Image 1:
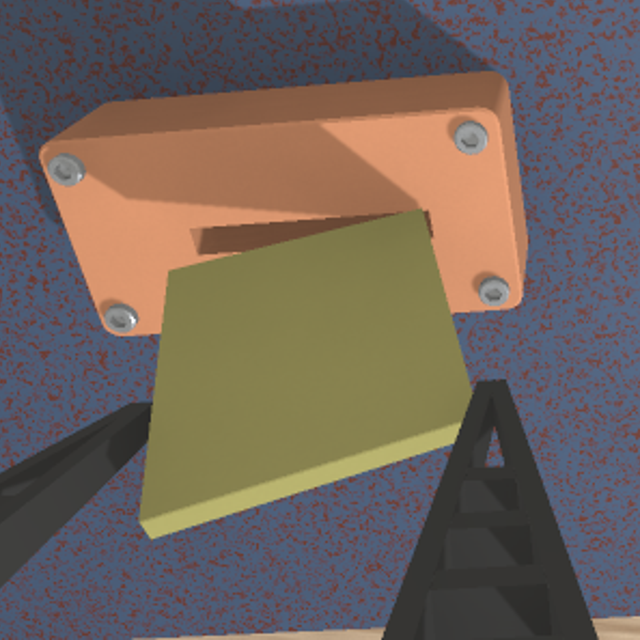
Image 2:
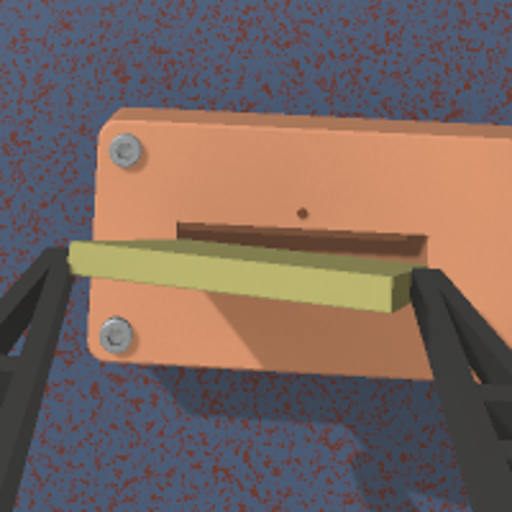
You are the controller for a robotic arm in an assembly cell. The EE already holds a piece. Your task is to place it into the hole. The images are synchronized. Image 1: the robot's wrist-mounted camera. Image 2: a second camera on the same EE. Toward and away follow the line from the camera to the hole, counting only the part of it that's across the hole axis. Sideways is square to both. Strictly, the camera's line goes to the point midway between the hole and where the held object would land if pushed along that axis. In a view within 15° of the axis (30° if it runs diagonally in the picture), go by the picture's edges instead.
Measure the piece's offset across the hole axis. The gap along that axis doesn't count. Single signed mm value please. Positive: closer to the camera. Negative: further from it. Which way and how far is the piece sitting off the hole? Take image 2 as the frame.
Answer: -1.1
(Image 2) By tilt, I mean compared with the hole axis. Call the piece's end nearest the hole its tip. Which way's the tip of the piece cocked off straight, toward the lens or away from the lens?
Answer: Away
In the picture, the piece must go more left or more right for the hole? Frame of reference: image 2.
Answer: More right
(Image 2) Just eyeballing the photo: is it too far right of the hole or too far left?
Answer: It's too far left.
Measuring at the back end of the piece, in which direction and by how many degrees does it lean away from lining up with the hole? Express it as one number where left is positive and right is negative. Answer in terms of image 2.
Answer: +12.3°
